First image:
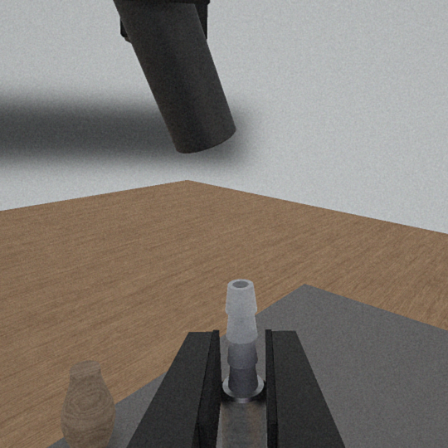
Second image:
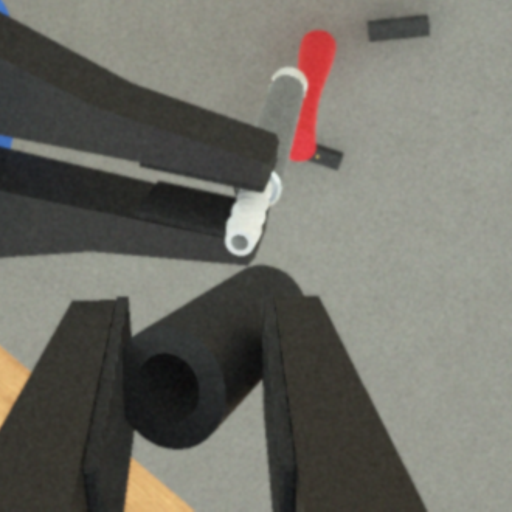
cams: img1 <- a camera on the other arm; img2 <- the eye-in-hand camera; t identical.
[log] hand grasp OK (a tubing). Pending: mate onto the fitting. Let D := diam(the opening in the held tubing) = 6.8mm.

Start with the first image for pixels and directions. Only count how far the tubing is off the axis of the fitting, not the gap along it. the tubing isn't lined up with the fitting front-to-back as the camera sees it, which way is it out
back, away from the camera

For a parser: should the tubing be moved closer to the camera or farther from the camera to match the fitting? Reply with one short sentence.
It should be moved closer to the camera.

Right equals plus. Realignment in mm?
5.5 mm

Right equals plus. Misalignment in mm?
-5.5 mm

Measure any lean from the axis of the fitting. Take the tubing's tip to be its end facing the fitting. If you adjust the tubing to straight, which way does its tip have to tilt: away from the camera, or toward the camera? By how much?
Toward the camera, 11.9 degrees

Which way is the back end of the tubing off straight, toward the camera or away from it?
Toward the camera, by 11.9°.
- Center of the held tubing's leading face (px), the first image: (206, 140)
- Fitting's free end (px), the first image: (240, 284)
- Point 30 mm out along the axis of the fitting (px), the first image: (236, 125)
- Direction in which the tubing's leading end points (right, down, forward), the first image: [0.29, 0.83, 0.48]
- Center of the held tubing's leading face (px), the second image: (265, 308)
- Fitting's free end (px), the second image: (239, 242)
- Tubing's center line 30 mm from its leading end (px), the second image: (179, 378)
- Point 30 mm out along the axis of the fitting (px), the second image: (206, 347)
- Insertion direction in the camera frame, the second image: [0.21, -0.30, 0.93]
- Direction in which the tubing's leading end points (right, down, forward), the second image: [0.39, 0.02, 0.92]
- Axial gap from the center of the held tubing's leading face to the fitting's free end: 26.9 mm
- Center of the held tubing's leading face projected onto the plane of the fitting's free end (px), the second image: (284, 219)
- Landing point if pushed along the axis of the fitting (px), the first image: (212, 270)
